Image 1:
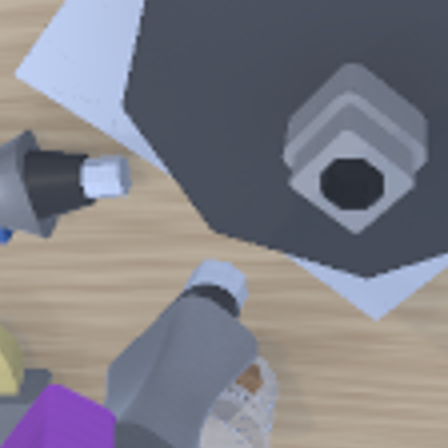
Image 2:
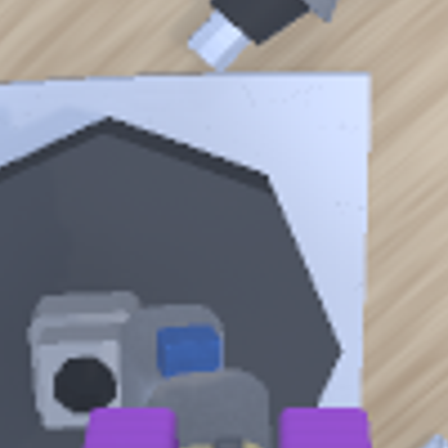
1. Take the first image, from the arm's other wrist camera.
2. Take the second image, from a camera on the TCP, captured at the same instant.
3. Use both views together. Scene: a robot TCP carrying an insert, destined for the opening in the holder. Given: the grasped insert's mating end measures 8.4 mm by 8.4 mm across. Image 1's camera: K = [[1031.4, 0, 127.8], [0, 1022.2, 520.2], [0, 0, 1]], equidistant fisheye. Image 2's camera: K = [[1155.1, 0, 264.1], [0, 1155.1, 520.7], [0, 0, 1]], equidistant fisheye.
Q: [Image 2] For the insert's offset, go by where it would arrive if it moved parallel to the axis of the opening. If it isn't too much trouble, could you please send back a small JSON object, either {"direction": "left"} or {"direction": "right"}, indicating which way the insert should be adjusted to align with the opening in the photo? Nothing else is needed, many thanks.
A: {"direction": "left"}
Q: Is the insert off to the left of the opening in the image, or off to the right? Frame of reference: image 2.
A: It's off to the right.
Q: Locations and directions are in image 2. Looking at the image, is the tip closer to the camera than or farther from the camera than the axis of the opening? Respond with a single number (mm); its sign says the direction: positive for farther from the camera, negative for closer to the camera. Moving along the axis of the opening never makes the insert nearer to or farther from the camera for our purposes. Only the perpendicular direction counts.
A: -16
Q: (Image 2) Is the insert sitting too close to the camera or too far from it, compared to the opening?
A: Too close
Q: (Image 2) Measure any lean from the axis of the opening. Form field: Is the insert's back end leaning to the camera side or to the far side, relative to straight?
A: The back end leans 3° to the camera side.
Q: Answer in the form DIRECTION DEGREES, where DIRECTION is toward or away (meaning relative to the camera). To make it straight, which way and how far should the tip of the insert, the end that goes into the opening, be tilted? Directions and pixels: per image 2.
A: toward 3
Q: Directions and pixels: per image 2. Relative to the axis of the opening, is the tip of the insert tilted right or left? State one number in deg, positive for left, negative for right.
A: 8
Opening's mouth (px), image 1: (351, 184)
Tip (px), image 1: (220, 282)
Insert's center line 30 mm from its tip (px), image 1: (155, 410)
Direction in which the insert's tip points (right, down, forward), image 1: [0.35, -0.72, 0.60]
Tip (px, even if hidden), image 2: (151, 350)
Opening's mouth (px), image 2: (84, 386)
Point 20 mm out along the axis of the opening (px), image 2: (77, 436)
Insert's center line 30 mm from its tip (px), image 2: (186, 428)
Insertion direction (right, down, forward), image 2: [-0.09, -0.49, 0.87]
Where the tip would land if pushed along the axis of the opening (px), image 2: (151, 299)
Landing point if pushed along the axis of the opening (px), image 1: (241, 197)
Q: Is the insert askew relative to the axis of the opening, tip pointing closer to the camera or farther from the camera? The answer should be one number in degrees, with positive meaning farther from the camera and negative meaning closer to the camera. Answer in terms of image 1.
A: 3
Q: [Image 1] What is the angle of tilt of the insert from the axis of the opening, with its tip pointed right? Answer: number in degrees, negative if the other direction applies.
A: 8
